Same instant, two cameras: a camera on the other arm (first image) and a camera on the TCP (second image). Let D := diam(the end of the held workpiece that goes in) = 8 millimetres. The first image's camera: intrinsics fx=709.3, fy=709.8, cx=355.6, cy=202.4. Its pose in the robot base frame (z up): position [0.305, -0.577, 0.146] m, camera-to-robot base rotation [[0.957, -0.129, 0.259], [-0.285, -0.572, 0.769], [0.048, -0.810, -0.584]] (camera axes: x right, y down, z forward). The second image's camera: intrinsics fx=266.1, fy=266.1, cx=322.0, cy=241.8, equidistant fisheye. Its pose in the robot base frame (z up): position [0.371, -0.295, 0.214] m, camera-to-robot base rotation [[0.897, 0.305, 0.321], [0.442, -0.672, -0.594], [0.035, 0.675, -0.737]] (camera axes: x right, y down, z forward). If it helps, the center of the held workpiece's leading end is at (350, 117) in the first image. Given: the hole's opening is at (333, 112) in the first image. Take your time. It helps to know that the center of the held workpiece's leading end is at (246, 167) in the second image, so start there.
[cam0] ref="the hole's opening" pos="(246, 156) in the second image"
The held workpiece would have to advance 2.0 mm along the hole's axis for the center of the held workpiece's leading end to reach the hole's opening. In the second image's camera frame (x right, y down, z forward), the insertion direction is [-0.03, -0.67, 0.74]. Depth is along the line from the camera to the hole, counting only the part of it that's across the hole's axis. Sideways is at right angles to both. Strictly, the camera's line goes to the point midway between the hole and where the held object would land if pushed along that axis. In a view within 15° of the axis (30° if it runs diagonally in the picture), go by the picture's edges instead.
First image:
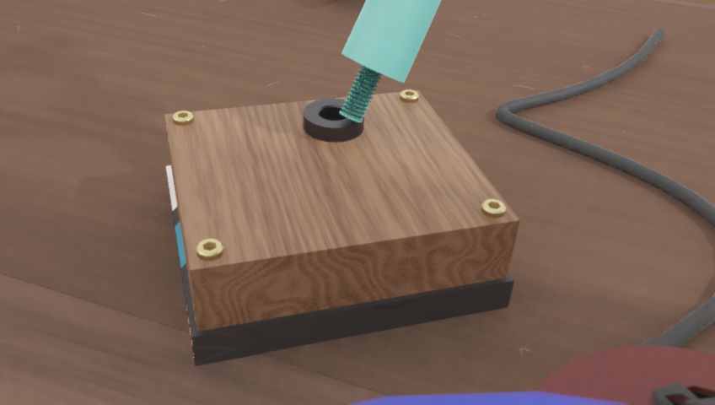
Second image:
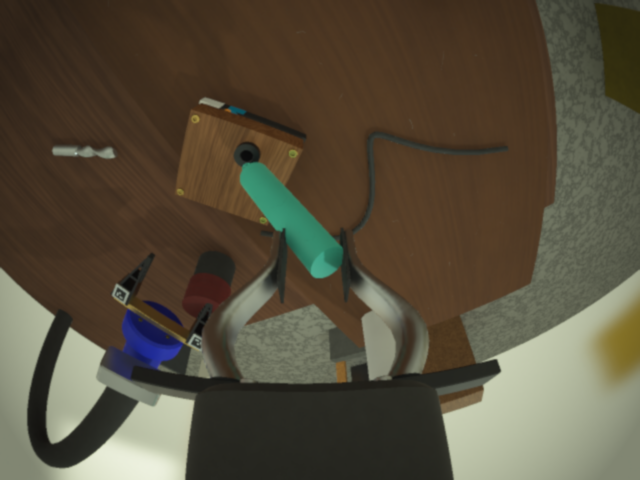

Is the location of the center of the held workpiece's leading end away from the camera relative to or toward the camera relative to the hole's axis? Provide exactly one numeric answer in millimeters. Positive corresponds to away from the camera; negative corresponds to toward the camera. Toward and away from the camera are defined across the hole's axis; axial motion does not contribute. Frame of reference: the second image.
+7.3
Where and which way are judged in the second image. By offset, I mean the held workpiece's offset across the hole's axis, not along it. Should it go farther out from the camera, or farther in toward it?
Farther in toward the camera, 7.3 mm.
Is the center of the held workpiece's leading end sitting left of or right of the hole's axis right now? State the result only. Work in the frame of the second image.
Right
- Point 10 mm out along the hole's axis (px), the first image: (334, 84)
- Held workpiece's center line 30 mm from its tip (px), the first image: (391, 27)
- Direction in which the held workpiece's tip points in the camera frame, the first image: [-0.42, 0.88, 0.23]
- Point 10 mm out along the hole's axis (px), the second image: (243, 162)
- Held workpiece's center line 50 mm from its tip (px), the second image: (273, 198)
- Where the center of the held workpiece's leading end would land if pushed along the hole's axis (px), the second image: (247, 166)
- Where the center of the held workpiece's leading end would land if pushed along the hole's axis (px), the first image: (350, 123)
